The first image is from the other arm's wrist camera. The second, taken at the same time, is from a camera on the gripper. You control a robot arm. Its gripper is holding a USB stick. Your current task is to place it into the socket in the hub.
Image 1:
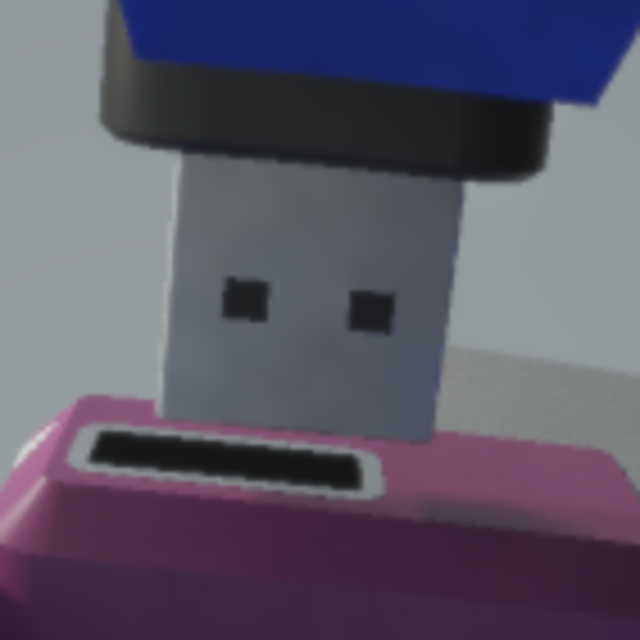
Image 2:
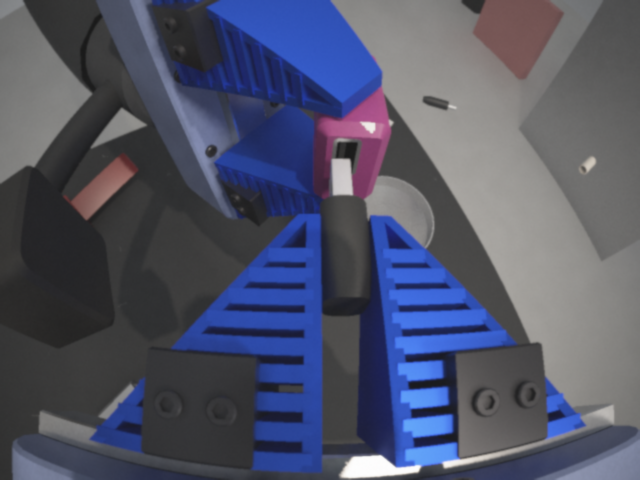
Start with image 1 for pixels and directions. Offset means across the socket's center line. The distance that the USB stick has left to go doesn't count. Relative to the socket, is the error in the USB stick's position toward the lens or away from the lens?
Toward the lens
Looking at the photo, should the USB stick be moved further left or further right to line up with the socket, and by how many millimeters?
Further left, 2.8 mm
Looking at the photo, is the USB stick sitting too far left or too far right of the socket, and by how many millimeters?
Too far right, 2.8 mm
